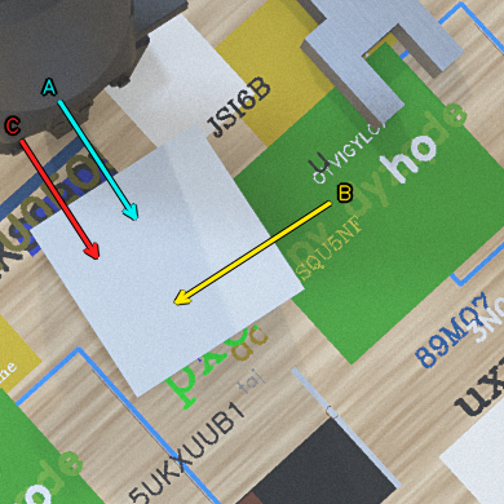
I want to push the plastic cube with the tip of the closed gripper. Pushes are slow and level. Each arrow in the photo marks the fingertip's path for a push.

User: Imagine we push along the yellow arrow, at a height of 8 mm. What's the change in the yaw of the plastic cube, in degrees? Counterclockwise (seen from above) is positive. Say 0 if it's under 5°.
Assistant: -25
